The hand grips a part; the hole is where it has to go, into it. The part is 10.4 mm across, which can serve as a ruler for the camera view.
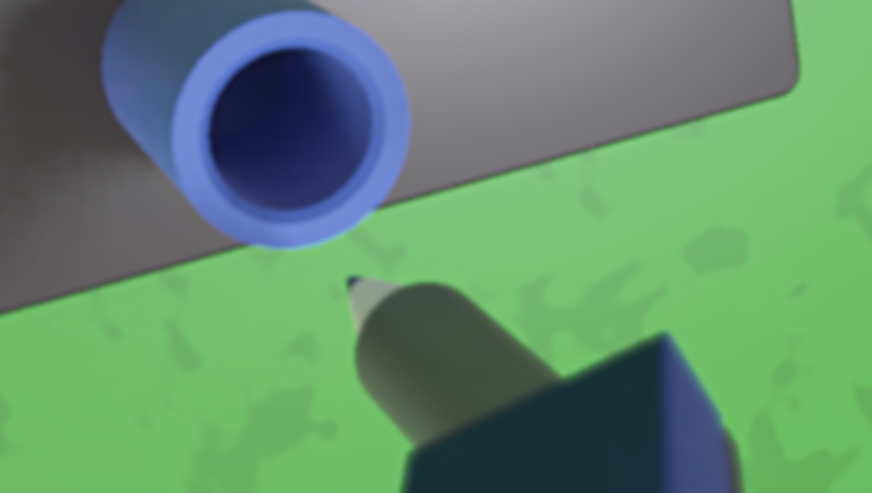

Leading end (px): (351, 280)
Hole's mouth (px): (294, 131)
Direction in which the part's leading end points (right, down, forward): [-0.41, -0.16, 0.90]
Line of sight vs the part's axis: 24°
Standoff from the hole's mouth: 9 mm
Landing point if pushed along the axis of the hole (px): (321, 251)
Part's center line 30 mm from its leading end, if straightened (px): (476, 402)
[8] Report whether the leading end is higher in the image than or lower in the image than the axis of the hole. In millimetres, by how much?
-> Lower, 11 mm
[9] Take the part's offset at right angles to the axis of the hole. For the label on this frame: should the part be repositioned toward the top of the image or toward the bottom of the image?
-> Top
